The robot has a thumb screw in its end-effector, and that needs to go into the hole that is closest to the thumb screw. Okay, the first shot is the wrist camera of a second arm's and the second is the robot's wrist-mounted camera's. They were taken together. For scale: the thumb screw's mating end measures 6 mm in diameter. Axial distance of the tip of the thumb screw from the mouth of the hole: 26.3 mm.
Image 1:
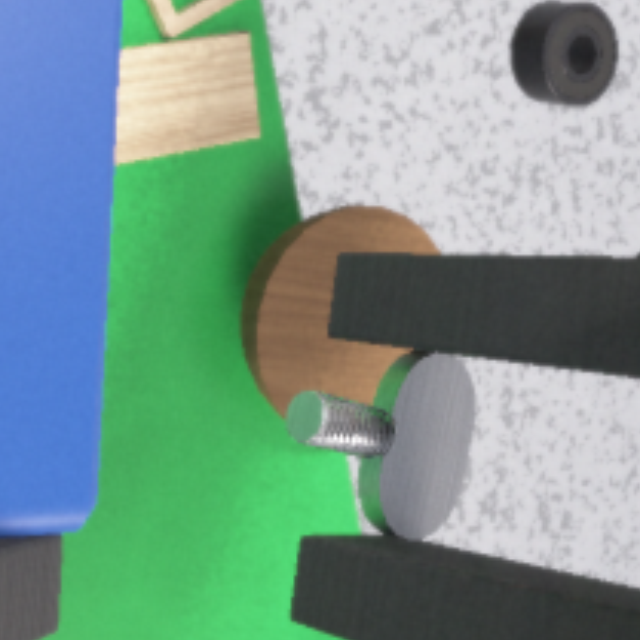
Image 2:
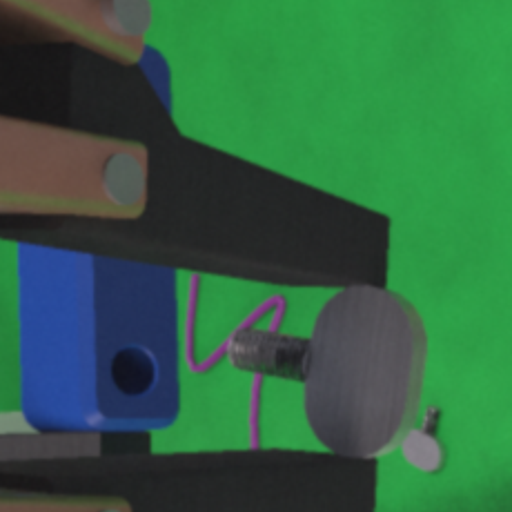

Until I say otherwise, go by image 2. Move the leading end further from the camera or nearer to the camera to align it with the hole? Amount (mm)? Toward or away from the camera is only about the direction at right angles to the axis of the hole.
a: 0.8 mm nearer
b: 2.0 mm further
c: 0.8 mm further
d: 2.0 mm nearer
b

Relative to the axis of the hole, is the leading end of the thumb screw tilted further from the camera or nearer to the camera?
nearer

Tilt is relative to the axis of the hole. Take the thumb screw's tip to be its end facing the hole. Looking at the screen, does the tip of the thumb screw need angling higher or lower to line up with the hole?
Lower

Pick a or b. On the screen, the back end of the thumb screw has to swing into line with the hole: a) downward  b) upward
b
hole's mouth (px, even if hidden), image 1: x=68, y=434
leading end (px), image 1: x=304, y=416
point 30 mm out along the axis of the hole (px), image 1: x=319, y=426
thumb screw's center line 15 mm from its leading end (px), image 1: x=392, y=437
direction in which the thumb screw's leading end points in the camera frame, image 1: [-0.58, -0.21, -0.79]
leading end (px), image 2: x=242, y=348
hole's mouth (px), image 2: x=135, y=370
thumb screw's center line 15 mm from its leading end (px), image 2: x=334, y=366
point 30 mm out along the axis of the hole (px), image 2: x=274, y=357
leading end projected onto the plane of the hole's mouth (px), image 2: x=121, y=360
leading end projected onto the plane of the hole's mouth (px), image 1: x=80, y=422

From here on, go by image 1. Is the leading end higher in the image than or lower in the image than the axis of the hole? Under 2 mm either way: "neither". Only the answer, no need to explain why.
neither

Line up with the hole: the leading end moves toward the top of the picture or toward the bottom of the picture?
down
